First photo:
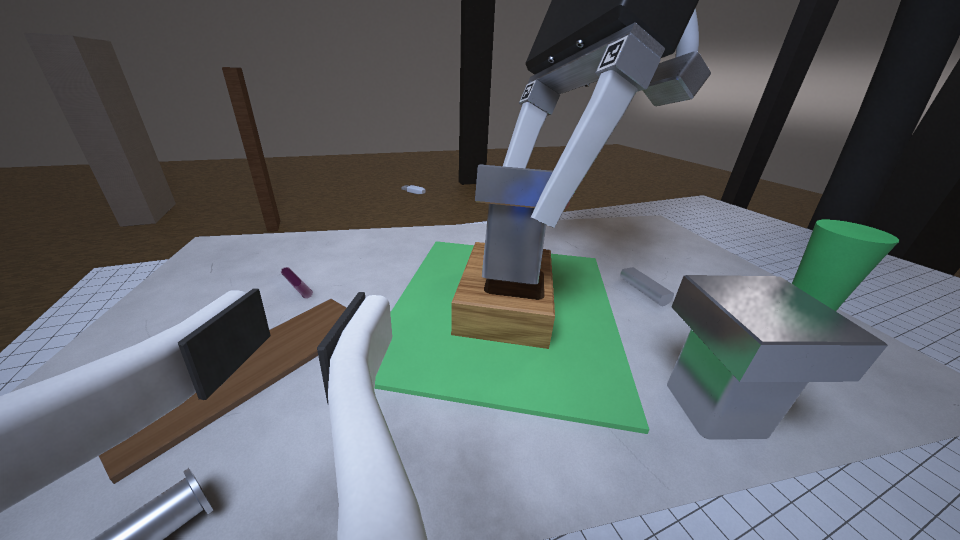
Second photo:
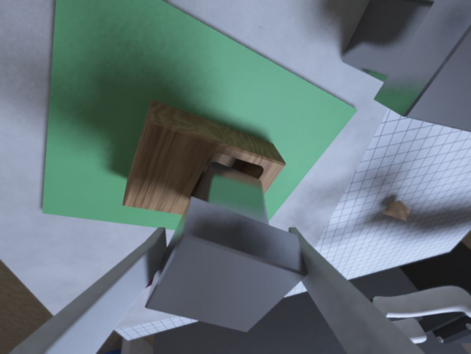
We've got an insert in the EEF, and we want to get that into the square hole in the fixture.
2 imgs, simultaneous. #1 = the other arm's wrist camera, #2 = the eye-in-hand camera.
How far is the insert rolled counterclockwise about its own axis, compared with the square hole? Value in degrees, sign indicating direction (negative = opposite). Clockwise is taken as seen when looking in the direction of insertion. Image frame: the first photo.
1
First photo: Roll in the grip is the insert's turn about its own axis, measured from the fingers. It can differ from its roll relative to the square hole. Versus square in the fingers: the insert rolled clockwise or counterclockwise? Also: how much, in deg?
26° clockwise
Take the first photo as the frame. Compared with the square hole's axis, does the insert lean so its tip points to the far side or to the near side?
near side
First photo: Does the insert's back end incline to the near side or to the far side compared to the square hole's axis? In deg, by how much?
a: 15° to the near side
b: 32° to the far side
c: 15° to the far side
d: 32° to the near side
c
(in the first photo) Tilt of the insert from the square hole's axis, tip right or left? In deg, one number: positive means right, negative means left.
-1
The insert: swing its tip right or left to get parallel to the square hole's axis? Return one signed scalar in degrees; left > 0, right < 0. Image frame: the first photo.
-1
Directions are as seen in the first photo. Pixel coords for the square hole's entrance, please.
(515, 281)
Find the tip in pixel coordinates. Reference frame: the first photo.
(510, 274)
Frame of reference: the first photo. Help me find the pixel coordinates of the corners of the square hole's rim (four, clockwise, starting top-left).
(490, 264), (543, 270), (544, 300), (482, 293)
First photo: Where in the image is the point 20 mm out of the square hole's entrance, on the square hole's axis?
(517, 257)
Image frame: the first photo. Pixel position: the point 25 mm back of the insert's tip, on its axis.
(514, 242)
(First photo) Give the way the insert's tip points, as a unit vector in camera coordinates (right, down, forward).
[-0.09, 0.97, 0.25]
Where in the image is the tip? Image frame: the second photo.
(226, 191)
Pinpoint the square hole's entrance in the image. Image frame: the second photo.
(227, 183)
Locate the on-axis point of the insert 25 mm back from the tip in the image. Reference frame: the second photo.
(225, 215)
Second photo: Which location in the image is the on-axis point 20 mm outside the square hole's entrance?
(233, 202)
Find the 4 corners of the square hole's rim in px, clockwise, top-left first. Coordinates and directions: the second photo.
(212, 151), (266, 167), (239, 208), (188, 198)
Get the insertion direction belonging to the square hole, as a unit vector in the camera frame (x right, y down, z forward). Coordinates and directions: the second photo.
[-0.22, -0.63, 0.74]
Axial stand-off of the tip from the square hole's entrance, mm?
5.2 mm
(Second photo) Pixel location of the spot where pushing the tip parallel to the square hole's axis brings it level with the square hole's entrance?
(225, 187)
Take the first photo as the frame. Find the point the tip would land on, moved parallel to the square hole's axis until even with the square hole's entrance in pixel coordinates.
(509, 280)
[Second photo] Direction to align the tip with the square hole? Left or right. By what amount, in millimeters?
2.4 mm right
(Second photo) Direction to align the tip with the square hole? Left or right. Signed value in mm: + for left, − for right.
-2.4
